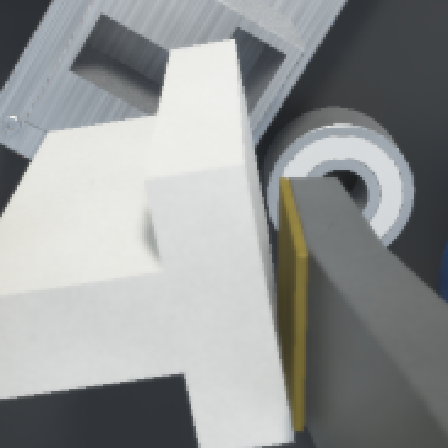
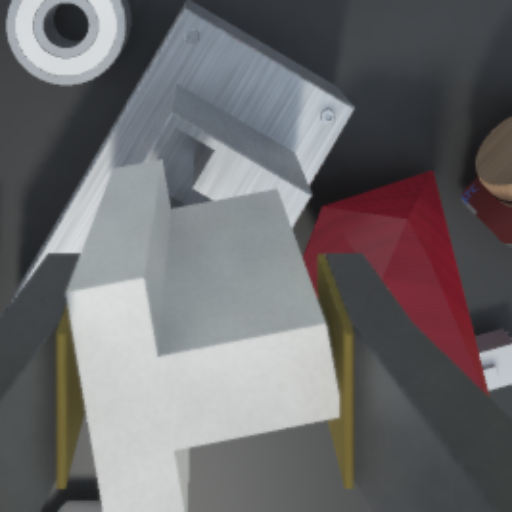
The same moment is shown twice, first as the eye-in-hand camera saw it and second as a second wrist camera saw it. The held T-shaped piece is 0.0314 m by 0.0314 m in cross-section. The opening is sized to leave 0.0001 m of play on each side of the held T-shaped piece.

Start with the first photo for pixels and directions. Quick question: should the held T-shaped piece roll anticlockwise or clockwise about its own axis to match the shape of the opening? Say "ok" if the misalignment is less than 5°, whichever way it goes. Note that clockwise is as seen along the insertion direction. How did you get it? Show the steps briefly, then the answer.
Across its leading end, its midline runs from x=55, y=166 to x=251, y=135
Matched to the opening, that would run from x=65, y=102 to x=238, y=198
So it's rolled about 41° anticlockwise
=> clockwise

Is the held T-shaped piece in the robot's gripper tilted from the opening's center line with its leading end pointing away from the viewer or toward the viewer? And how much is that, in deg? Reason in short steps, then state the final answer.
Leading end at x=153, y=151
30 mm back along its center line: x=131, y=258
If it were straight, that would be at x=136, y=251
The difference has a component of 8.2 px away from the viewer
At about 7.87 px/mm, that's 8.2 / 7.87 = 1.0 mm
Its rear end leans asin(1.0 / 30) = 2° that way, so its leading end points toward the viewer
=> toward, 2°

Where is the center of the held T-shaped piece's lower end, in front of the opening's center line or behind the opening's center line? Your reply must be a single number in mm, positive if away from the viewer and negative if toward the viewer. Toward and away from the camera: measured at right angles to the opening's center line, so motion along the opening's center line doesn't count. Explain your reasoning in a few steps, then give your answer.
The first photo: leading end at x=153, y=151, opening at x=163, y=86
The second photo: leading end at x=205, y=232, opening at x=201, y=224
Let g be the gap along the axis, d the offset away from the first photo's camera, and s the offset to the right in the first photo
s ≈ 0.1 mm
In the first photo it looks 10.2 mm out along the axis: 0.31 g + 0.95 d = 10.2
In the second photo it looks 1.5 mm out along the axis: 0.44 g - 0.89 d - 0.14 s = 1.5
Solving: g = 15.2 mm, d = 5.8 mm
=> 5.8
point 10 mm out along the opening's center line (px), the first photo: x=160, y=105
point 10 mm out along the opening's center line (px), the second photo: x=200, y=247
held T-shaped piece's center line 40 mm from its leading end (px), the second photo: x=210, y=377
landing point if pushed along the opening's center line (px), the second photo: x=205, y=198
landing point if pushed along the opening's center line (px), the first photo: x=158, y=117

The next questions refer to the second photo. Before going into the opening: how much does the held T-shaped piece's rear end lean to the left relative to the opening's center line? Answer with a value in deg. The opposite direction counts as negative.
-1

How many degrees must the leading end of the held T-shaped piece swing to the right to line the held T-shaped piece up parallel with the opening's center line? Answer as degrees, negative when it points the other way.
1
